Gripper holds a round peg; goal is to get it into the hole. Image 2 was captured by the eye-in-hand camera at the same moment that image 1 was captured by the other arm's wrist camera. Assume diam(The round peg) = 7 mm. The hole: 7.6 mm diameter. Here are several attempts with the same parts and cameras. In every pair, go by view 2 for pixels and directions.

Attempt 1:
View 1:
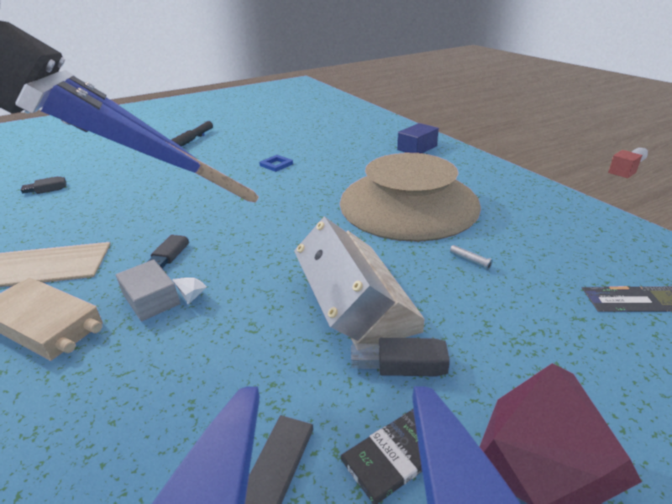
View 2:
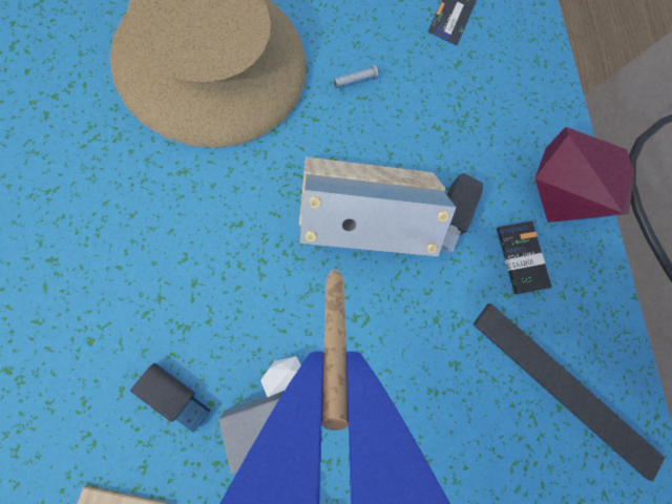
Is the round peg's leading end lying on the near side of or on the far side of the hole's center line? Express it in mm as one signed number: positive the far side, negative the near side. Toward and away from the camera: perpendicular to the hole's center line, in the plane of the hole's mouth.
-7.4
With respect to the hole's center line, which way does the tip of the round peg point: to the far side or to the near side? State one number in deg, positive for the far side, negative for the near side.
-5
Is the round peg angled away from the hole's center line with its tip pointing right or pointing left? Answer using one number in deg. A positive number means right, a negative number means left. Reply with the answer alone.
3
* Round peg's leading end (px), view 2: (335, 273)
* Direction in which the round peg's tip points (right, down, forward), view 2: [0.00, -0.62, 0.79]
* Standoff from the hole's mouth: 50.3 mm

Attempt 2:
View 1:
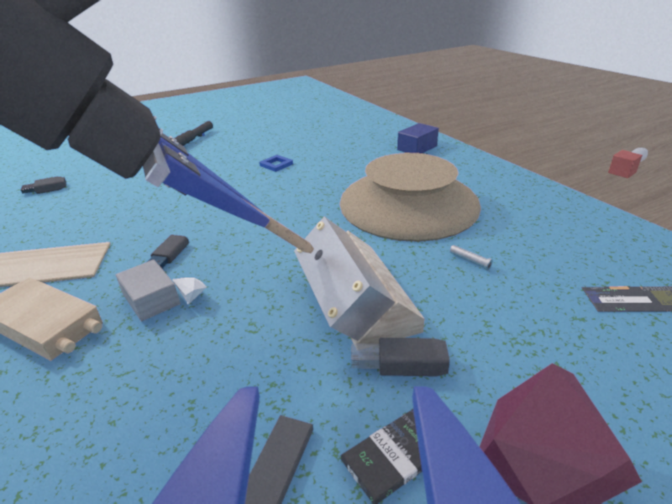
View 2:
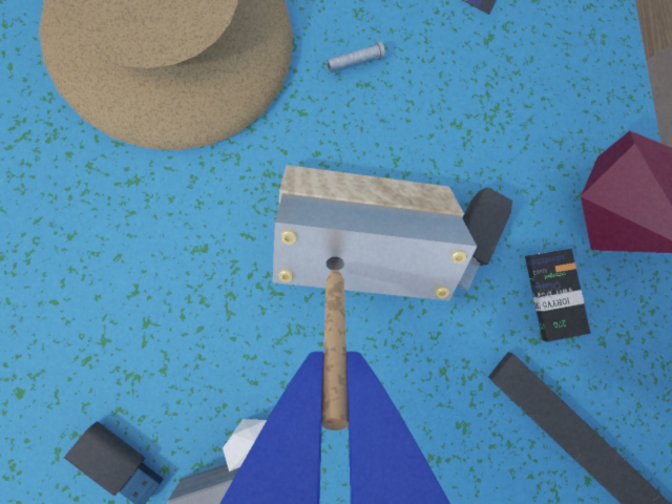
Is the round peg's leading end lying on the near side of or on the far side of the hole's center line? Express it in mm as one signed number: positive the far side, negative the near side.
0.0
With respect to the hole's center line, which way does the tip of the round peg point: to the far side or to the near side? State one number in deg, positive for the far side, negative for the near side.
0
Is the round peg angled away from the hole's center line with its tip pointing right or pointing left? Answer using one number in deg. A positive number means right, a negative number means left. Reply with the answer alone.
0
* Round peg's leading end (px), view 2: (335, 273)
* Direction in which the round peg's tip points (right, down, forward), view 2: [0.00, -0.62, 0.79]
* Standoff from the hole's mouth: 6.1 mm

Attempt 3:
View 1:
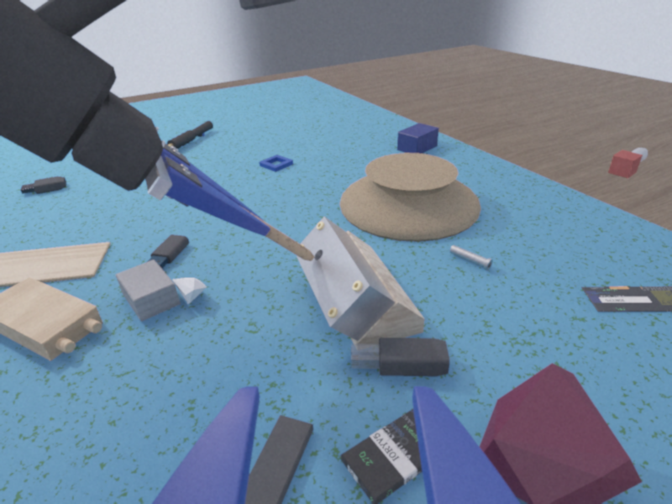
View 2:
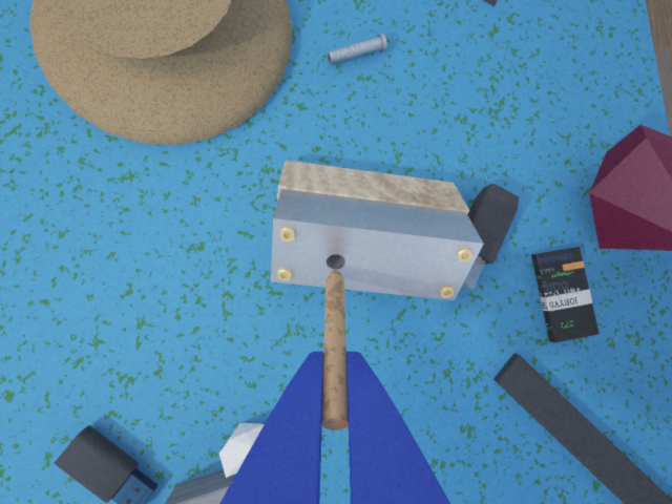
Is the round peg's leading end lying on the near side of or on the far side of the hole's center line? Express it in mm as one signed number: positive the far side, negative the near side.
4.0
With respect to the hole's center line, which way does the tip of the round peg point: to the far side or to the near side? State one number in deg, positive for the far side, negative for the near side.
0
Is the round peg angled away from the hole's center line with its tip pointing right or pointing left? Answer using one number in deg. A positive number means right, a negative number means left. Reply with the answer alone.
0
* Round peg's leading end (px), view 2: (335, 273)
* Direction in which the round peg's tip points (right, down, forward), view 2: [0.00, -0.62, 0.79]
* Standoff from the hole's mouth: 2.5 mm

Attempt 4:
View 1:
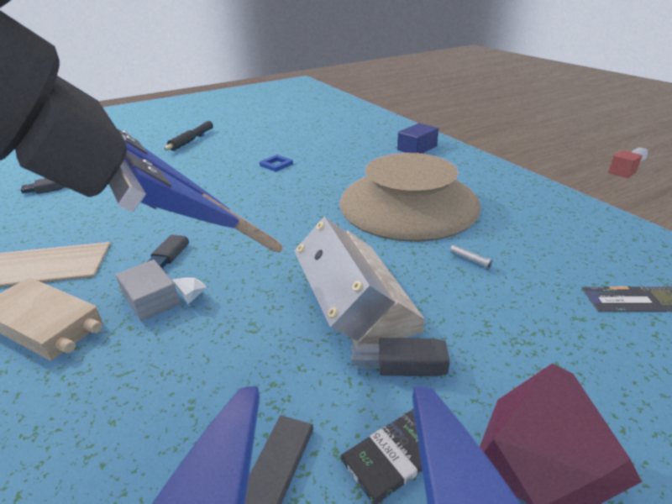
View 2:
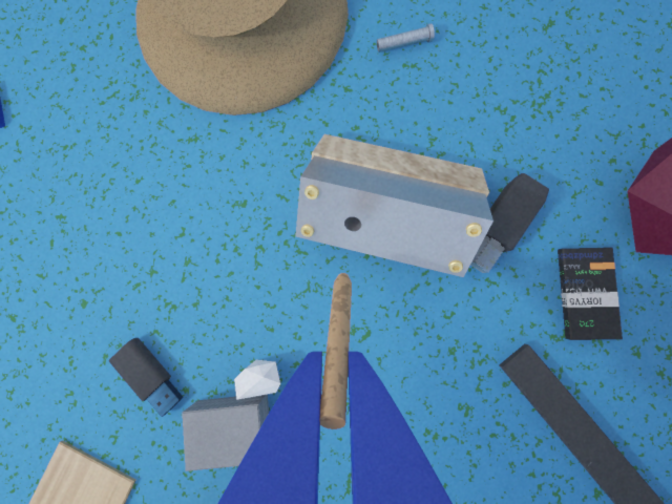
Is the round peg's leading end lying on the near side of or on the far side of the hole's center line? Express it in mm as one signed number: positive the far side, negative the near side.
9.0
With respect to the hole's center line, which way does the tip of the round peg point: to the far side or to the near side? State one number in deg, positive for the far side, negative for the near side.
4
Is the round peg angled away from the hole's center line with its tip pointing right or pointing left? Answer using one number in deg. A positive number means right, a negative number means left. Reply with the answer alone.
-7
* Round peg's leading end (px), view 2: (343, 277)
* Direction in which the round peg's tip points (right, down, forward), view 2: [0.07, -0.58, 0.81]
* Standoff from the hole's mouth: 24.1 mm

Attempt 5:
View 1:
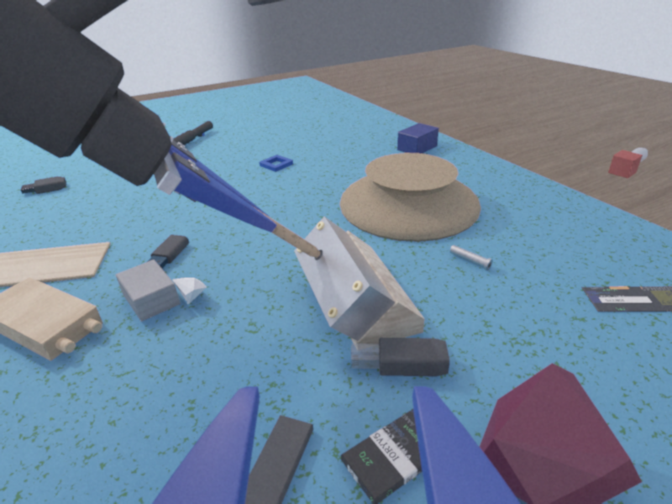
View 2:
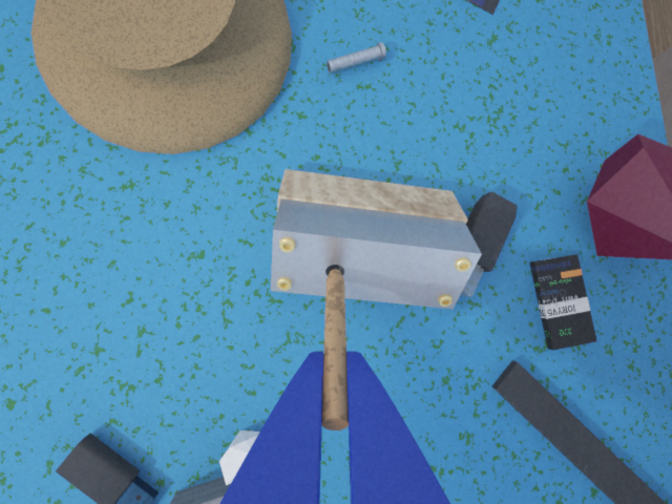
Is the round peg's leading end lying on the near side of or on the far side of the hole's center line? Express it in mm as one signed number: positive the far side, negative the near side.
0.1
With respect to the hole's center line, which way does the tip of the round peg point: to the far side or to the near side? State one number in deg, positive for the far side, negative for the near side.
0
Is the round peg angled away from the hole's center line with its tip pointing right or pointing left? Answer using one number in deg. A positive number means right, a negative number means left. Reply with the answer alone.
0
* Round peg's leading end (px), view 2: (335, 273)
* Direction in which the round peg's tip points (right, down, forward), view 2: [0.00, -0.62, 0.78]
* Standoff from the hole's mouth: 0.9 mm
